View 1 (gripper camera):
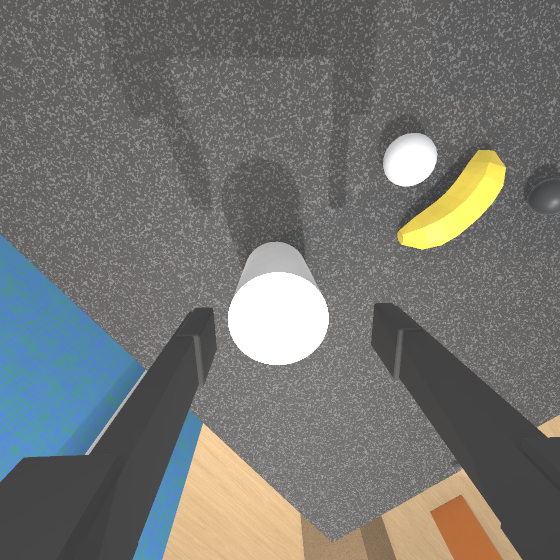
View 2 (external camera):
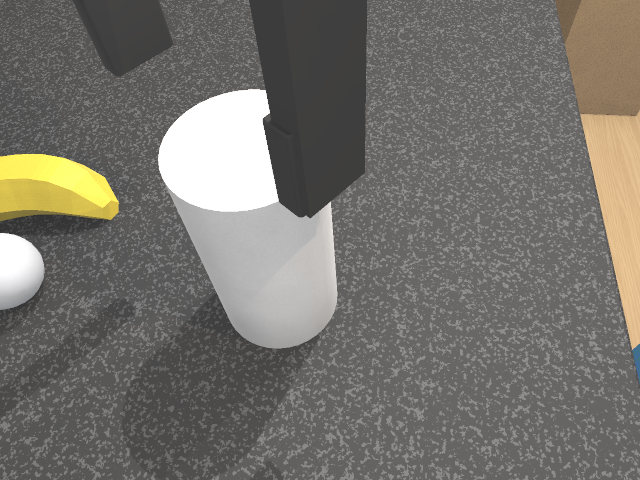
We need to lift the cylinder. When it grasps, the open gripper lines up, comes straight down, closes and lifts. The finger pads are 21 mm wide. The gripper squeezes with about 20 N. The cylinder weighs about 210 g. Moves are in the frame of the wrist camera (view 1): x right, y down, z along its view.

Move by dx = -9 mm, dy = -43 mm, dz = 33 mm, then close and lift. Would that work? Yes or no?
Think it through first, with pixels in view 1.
Open fingertips: [212, 249] and [340, 246]
Their height above the table: 66 mm
Way in: clear.
The fingers overlap it by 35 mm from their tips.
They meet a corner or a slope.
That's too steep for friction to hold.
Answer: No

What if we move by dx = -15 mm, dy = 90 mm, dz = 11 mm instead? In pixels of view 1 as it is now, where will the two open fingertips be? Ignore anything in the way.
[191, 492] and [337, 486]

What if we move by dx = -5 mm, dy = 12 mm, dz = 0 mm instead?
[206, 354] and [363, 349]

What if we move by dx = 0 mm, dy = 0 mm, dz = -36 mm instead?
[193, 346] and [402, 339]

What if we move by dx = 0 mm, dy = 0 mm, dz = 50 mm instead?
[232, 316] and [348, 313]

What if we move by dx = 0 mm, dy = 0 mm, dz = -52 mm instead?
[179, 357] and [422, 349]

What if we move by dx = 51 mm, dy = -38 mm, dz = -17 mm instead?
[321, 250] and [497, 246]

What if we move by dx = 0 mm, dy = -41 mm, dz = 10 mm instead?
[219, 249] and [366, 246]

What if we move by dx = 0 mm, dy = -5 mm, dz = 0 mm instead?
[215, 319] and [372, 314]
